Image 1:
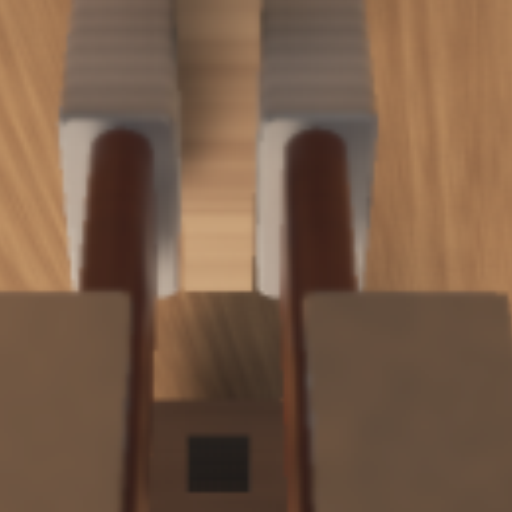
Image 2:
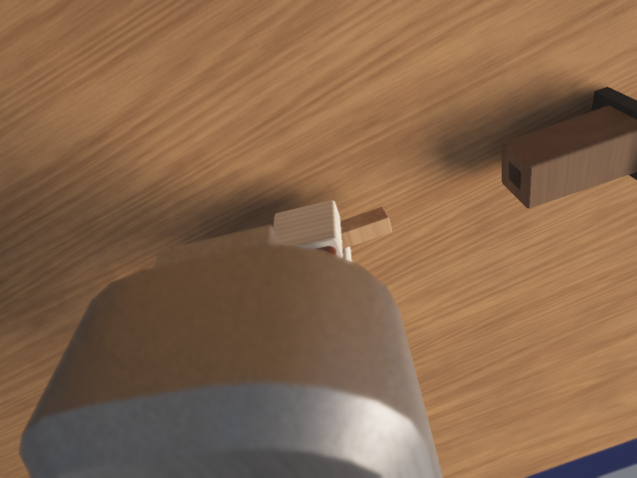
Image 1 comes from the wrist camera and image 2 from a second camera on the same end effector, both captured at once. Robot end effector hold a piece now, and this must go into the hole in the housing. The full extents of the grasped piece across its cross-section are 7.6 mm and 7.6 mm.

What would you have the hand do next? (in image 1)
It's lined up and straight, so push it straight in.
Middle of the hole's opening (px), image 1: (218, 463)
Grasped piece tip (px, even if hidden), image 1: (218, 265)
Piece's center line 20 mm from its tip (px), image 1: (218, 163)
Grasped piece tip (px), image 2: (388, 219)
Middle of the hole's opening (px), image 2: (514, 175)
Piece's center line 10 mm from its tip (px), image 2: (363, 227)
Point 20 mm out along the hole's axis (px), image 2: (464, 193)
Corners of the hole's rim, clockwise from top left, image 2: (508, 160), (521, 172), (520, 190), (508, 179)
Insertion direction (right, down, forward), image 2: [0.94, -0.33, -0.06]
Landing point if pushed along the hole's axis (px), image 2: (514, 175)
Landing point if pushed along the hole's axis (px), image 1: (218, 461)
